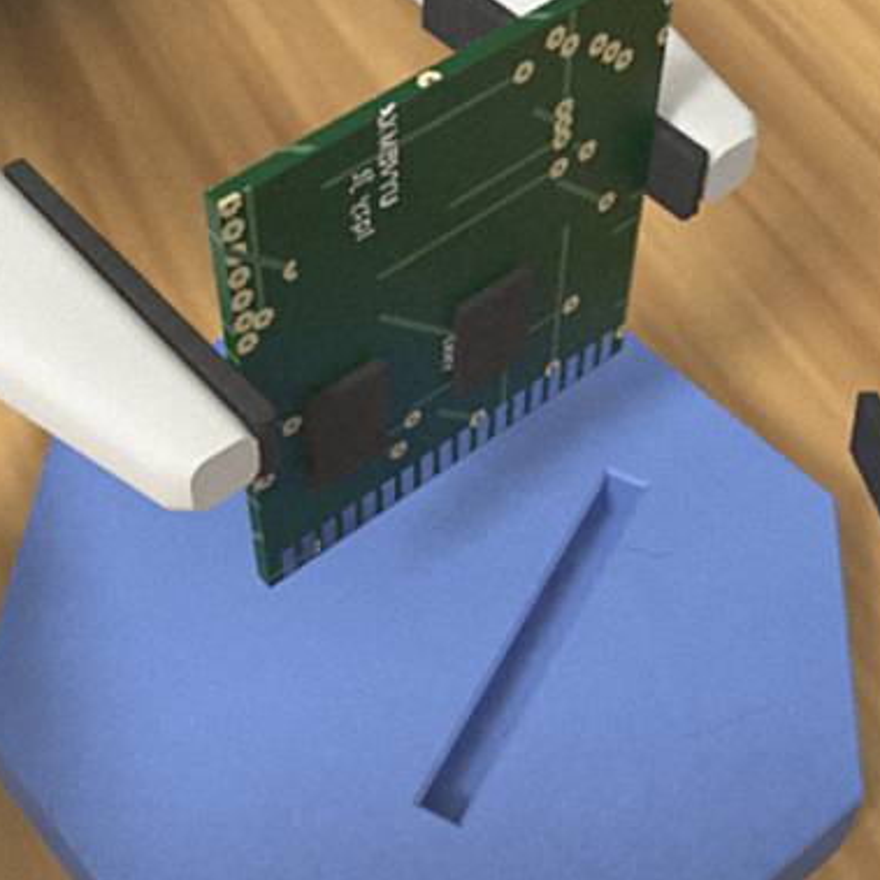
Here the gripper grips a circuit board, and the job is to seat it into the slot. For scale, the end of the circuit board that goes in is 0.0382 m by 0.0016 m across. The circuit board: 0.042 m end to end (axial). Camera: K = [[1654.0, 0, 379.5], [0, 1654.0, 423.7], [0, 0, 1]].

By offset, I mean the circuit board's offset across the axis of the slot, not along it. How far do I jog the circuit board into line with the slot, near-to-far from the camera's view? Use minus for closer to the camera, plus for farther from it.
-3.0 mm
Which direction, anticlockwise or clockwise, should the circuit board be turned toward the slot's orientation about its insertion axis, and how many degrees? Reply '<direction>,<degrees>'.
anticlockwise,23
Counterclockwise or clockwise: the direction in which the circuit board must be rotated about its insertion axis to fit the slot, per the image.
counterclockwise
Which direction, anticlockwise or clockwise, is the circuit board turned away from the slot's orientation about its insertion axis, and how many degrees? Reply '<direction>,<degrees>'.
clockwise,23
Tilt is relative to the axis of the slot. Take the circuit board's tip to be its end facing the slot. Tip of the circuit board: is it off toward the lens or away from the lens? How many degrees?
Away from the lens, 2°
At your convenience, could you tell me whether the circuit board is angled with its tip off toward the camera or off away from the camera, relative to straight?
Away
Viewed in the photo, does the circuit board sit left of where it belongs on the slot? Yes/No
Yes
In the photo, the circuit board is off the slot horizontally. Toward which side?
The left side
